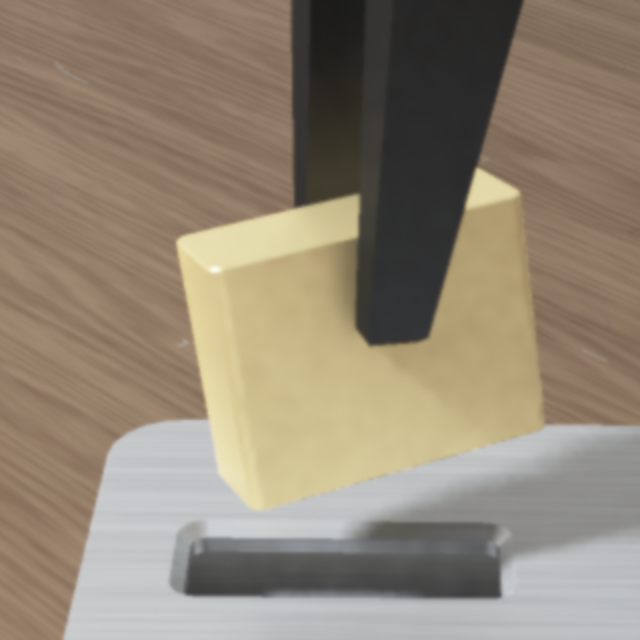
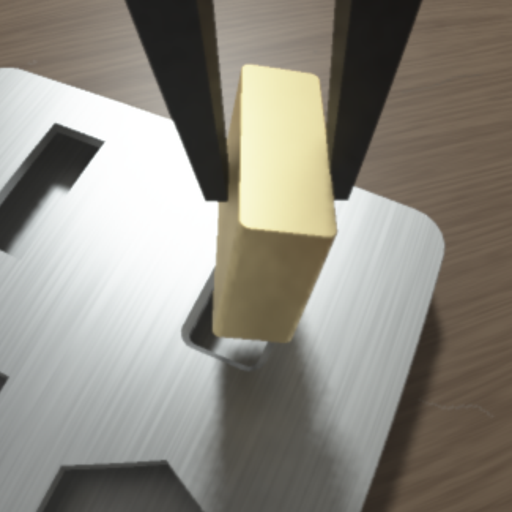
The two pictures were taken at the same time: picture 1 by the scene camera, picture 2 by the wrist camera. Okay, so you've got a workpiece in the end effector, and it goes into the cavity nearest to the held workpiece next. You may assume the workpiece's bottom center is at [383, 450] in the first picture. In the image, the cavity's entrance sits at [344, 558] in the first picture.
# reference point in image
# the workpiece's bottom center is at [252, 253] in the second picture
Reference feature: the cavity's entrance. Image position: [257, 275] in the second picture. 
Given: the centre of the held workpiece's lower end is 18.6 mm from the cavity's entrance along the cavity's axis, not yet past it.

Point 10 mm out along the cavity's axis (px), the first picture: [344, 500]
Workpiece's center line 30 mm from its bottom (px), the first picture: [355, 255]
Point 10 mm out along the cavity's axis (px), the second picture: [259, 254]
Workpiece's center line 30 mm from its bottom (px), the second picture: [278, 161]
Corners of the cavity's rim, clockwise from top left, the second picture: [259, 196], [321, 219], [255, 366], [185, 337]
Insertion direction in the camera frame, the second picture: [-0.07, 0.58, 0.81]
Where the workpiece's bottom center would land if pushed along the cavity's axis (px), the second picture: [248, 292]
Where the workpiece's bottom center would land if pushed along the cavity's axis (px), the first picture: [382, 559]
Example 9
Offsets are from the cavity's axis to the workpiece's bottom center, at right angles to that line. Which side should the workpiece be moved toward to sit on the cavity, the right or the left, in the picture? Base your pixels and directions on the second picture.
right
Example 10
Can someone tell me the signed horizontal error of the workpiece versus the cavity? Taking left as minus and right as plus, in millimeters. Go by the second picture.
-1.8 mm
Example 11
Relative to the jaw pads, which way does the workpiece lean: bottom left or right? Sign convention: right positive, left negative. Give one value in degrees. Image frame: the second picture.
-12
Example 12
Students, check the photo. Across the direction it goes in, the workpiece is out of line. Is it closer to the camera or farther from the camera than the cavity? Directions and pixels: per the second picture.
Closer
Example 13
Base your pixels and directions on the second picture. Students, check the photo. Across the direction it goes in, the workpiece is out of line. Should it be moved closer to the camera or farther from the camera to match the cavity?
Farther
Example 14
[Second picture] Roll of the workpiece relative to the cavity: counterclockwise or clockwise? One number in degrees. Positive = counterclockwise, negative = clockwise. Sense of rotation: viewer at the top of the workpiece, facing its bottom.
22
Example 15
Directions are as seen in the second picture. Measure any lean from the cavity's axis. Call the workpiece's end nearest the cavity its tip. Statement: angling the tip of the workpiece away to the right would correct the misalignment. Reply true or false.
true
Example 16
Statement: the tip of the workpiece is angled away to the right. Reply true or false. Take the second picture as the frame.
false
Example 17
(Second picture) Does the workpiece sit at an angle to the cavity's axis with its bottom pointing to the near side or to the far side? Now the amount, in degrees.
Near side, 7°
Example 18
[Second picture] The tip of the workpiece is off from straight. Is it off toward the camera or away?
toward
